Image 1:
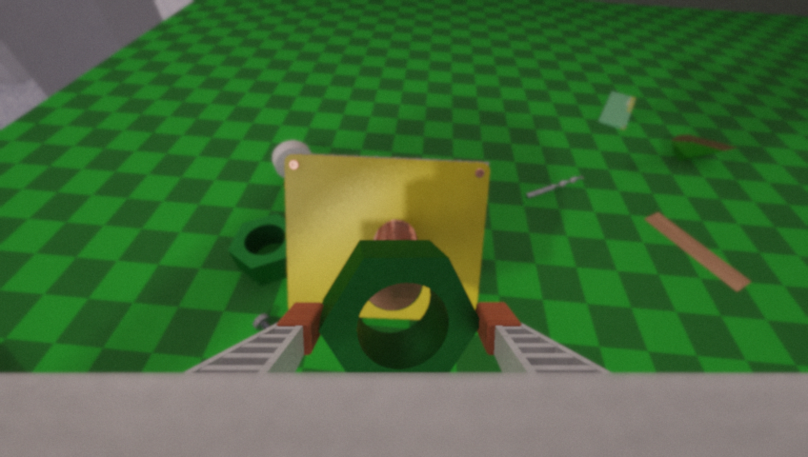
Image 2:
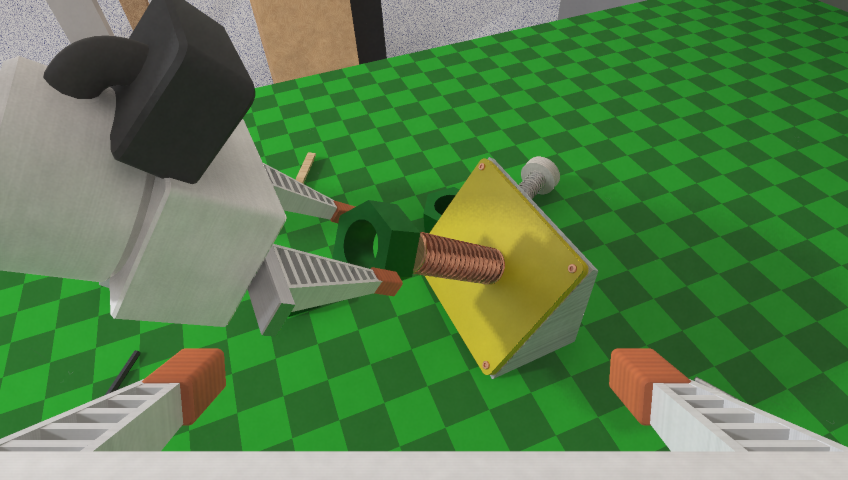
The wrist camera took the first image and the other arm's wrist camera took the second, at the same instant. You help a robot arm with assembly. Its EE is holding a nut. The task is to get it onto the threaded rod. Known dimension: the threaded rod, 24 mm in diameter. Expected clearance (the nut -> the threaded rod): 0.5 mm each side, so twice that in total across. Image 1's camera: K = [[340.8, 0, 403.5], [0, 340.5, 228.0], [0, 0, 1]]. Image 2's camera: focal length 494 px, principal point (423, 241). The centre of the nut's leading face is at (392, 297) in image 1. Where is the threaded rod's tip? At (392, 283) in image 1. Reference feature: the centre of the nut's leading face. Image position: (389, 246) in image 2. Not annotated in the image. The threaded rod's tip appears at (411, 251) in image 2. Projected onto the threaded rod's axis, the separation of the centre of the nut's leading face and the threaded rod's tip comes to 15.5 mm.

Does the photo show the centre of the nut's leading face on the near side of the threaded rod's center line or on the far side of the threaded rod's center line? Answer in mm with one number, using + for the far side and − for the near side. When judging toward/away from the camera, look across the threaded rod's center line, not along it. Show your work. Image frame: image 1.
Image 1: leading end at (392, 297), threaded rod at (392, 283)
Image 2: leading end at (389, 246), threaded rod at (411, 251)
Let g be the gap along the axis, d the offset away from image 1's camera, and s the offset to the right in image 1
s ≈ 0.6 mm
In image 1 it looks 4.5 mm out along the axis: 0.36 g + 0.93 d - 0.01 s = 4.5
In image 2 it looks 11.3 mm out along the axis: 0.78 g + 0.39 d - 0.5 s = 11.3
Solving: g = 15.4 mm, d = -1.1 mm
Answer: -1.1

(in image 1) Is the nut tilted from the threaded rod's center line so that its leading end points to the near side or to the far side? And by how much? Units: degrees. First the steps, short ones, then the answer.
Leading end at (392, 297)
20 mm back along its center line: (403, 326)
If it were straight, that would be at (390, 327)
The difference has a component of 1.7 px to the near side
At about 3.42 px/mm, that's 1.7 / 3.42 = 0.5 mm
Its back end leans asin(0.5 / 20) = 1° that way, so its leading end points to the far side
Answer: 1° to the far side

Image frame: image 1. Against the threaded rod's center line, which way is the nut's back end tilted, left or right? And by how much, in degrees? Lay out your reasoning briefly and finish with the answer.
Leading end at (392, 297)
20 mm back along its center line: (403, 326)
If it were straight, that would be at (390, 327)
The difference has a component of 13.2 px right
At about 3.73 px/mm, that's 13.2 / 3.73 = 3.5 mm
Its back end leans asin(3.5 / 20) = 10° that way, so its leading end points left
Answer: 10° right
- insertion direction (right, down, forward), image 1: [0.00, -0.21, 0.98]
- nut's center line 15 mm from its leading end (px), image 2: (368, 245)
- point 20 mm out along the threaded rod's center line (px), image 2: (381, 246)
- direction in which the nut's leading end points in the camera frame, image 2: [0.65, 0.05, 0.76]
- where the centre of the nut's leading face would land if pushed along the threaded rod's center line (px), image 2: (412, 250)
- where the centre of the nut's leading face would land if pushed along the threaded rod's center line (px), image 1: (394, 280)

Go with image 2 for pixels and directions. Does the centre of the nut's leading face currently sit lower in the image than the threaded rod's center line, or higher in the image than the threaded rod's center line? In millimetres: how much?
0.6 mm higher
